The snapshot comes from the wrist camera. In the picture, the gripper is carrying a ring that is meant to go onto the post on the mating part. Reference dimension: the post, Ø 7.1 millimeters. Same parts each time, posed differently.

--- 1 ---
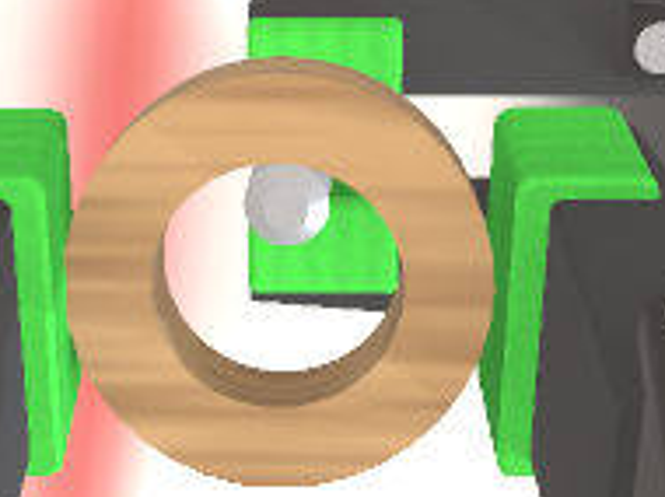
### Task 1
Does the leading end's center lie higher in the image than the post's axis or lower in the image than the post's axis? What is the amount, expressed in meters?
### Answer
Lower, 0.0025 m

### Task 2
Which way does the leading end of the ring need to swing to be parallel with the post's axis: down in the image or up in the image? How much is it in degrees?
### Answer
0°

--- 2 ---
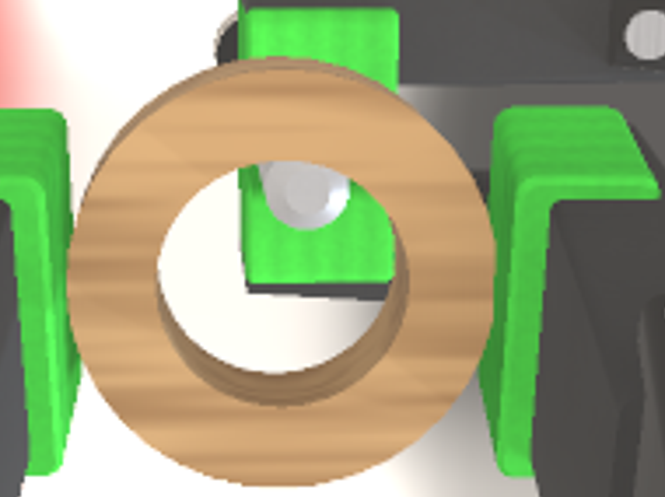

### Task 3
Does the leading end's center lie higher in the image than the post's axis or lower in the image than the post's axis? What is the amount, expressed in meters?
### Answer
Lower, 0.0037 m

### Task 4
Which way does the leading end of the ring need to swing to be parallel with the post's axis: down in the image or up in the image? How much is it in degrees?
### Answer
0°

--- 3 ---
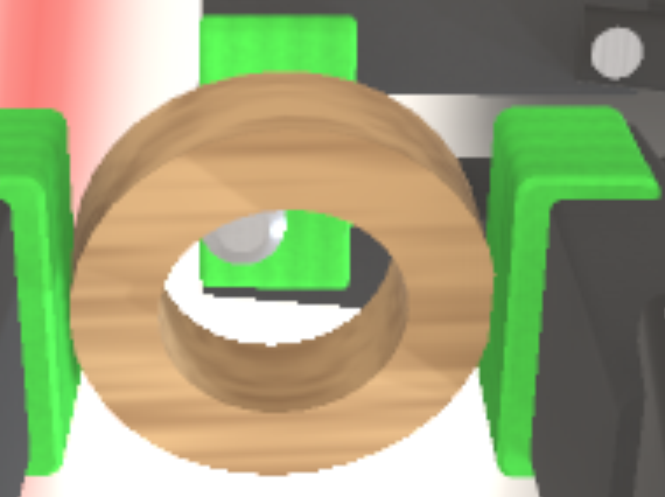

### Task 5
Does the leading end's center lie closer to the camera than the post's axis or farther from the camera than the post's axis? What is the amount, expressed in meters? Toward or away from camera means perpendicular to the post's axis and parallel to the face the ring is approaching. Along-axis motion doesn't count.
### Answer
Closer, 0.0002 m

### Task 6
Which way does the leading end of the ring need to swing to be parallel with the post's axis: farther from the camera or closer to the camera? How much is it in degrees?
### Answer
Farther, 14°
